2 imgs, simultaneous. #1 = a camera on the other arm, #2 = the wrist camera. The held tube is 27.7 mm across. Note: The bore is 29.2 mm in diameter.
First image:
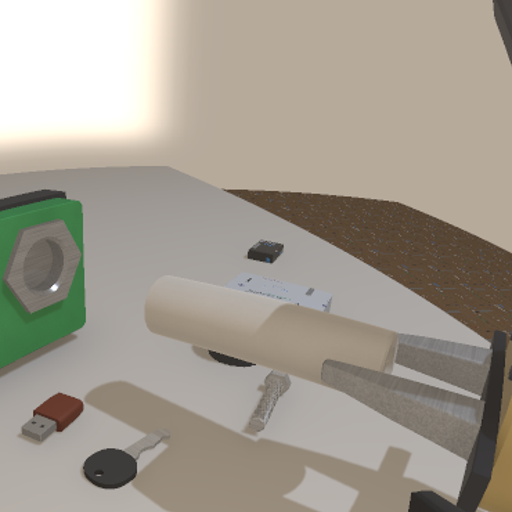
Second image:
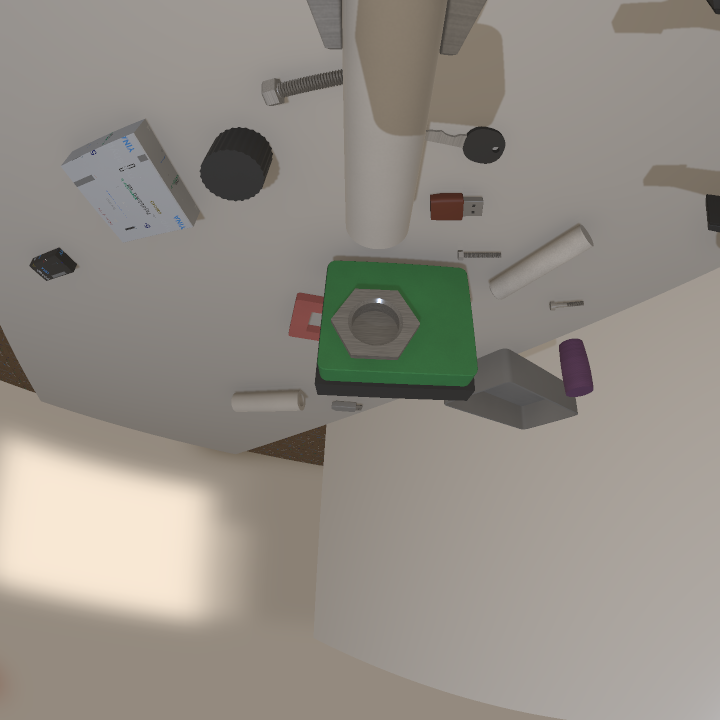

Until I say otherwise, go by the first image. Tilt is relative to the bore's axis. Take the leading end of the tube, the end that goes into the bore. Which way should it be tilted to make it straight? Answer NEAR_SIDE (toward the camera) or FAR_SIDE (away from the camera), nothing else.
NEAR_SIDE
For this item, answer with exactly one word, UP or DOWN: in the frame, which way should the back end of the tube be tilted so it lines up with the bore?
DOWN
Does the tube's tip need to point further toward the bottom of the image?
No
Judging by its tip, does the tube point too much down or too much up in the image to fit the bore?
down
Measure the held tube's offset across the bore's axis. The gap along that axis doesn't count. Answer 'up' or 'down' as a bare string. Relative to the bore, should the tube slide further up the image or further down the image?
up
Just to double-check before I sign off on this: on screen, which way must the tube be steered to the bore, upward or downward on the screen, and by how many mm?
Upward, 1.6 mm
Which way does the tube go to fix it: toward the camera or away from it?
Toward the camera, 4.2 mm.
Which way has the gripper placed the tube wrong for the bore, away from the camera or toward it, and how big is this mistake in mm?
Away from the camera, 4.2 mm.
